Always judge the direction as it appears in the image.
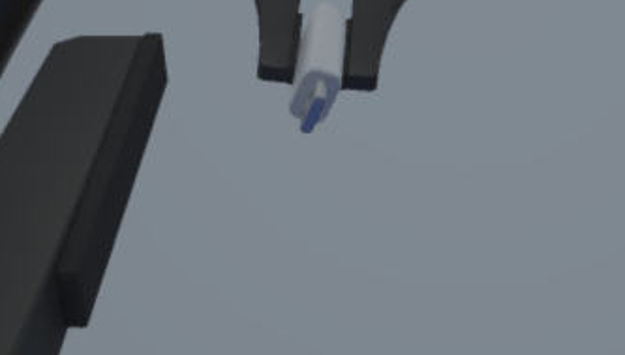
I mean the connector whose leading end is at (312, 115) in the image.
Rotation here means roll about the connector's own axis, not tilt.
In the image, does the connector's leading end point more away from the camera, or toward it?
Toward
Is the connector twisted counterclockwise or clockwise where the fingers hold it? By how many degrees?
Clockwise, 17 deg
